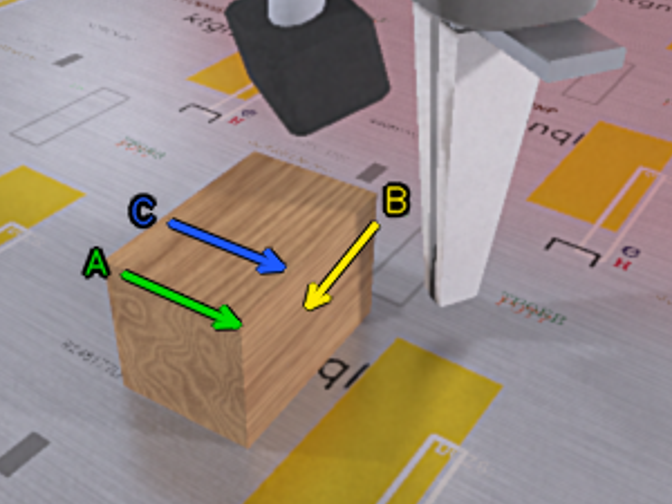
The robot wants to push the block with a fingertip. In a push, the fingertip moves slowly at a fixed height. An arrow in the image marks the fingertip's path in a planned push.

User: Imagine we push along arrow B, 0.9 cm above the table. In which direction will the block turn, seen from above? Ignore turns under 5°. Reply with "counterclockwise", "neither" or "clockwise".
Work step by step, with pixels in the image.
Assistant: The push goes from (374, 225) to (308, 305).
In the image, it goes mostly down.
The center of mass is at (251, 288). Projected to the push's height, it's at (253, 327).
The push's line passes right of the center of mass.
Pushing down, right of the center of mass, turns it clockwise.
Answer: clockwise
